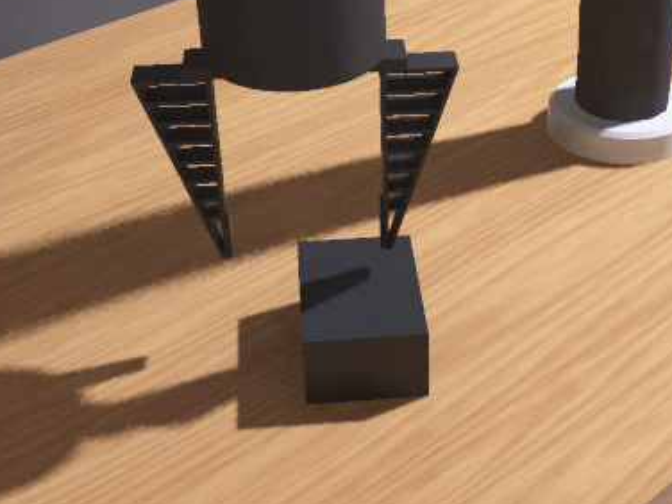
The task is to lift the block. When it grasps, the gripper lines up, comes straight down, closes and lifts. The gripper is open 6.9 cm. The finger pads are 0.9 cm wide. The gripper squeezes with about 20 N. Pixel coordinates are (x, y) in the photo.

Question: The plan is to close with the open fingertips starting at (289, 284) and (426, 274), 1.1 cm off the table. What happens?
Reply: It's held firmly, and lifts cleanly.
